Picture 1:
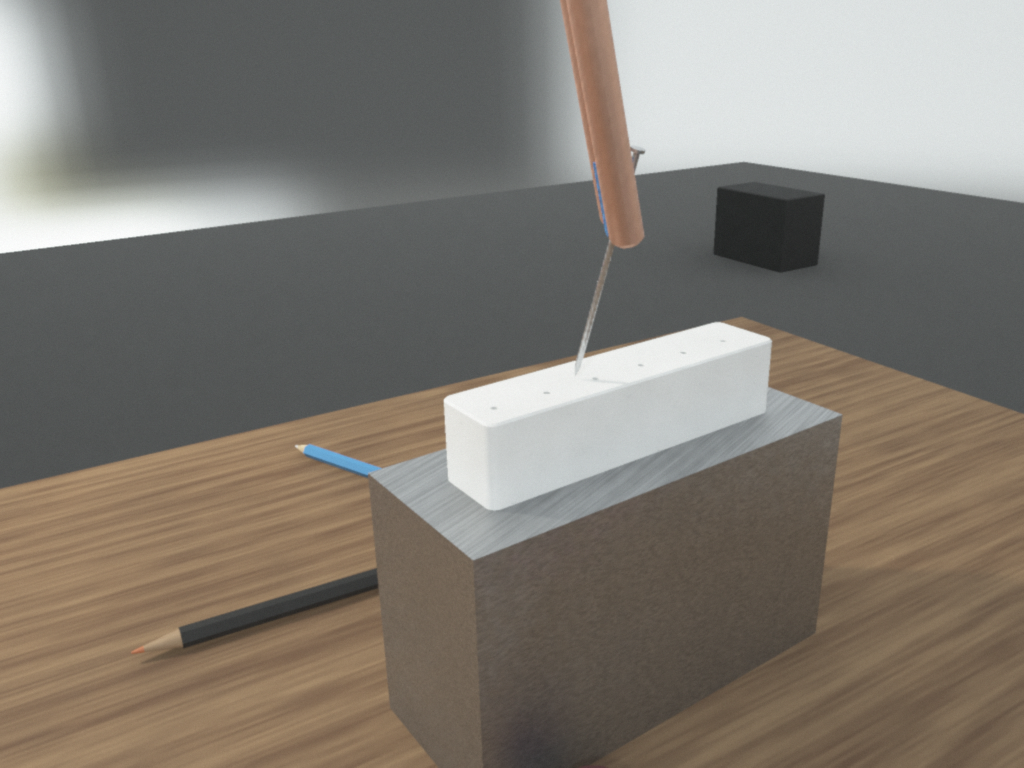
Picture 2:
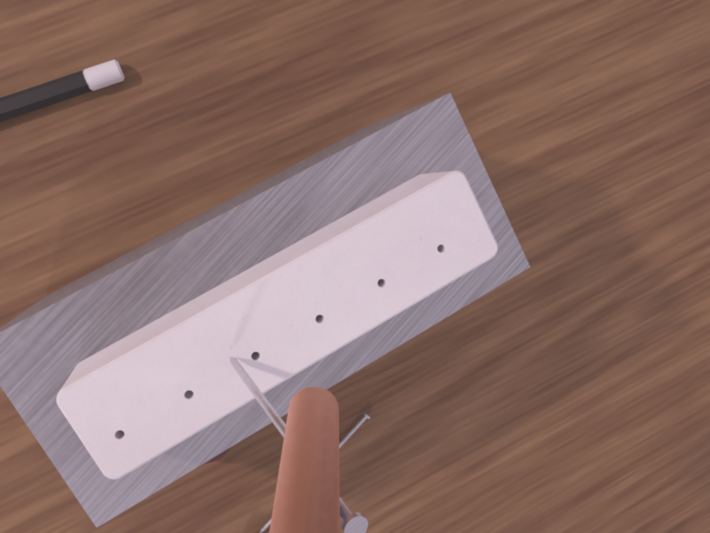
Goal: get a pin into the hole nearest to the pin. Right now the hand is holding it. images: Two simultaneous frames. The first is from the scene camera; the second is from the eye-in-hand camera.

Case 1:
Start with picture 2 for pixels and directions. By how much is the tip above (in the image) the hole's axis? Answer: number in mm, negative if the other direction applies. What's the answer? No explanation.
0.5
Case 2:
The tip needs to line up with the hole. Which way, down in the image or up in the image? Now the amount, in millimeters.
down, 0.5 mm
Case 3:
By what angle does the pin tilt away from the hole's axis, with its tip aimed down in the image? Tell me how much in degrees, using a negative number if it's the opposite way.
-9
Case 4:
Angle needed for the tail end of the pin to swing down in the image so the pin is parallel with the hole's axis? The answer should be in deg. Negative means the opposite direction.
-9
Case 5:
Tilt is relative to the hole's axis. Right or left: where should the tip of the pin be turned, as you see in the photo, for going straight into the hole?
right
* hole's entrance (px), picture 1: x=595, y=378
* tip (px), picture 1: x=575, y=375
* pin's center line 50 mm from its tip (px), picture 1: x=616, y=226
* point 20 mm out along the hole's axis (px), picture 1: x=596, y=317
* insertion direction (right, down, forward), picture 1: [0.02, 0.93, 0.37]
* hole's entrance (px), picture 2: x=255, y=356
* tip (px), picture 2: x=230, y=356
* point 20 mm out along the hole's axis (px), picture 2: x=264, y=376
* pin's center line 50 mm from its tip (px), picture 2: x=302, y=455
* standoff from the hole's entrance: 1.2 mm
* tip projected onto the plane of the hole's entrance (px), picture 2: x=229, y=355
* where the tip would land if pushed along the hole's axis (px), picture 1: x=575, y=379
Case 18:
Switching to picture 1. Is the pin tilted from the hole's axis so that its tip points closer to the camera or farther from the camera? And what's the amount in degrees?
farther, 7°
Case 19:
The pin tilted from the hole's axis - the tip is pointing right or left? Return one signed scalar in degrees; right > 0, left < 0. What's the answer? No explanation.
-14
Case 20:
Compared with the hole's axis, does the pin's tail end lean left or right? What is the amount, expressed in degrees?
right, 14°
